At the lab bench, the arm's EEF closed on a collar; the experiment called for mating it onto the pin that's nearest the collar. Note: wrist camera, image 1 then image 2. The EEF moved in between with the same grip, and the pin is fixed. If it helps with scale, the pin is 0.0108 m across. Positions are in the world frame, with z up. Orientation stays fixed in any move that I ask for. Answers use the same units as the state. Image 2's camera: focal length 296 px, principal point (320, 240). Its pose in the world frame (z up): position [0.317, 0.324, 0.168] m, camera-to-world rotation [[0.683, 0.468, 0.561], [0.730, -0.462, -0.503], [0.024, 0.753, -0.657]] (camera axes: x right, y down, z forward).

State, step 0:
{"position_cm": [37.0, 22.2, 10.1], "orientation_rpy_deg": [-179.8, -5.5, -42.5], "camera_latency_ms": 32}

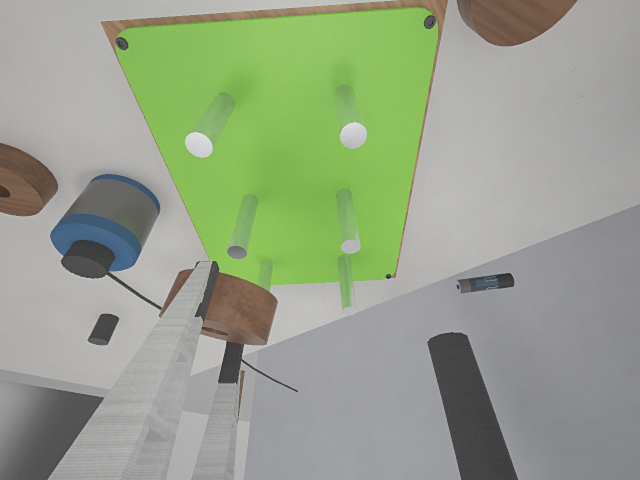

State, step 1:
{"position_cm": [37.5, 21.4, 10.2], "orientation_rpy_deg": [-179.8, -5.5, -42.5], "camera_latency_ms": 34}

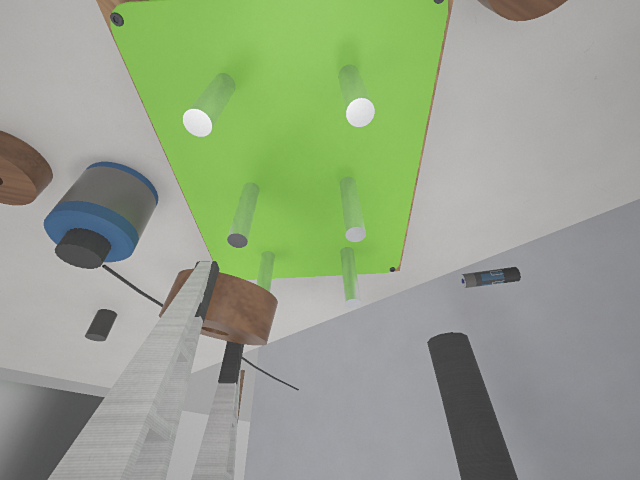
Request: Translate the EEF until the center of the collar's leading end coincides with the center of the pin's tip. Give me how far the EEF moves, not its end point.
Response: [0.1, -0.5, -3.3]
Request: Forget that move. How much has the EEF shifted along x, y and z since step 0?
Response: [0.5, -0.8, 0.1]
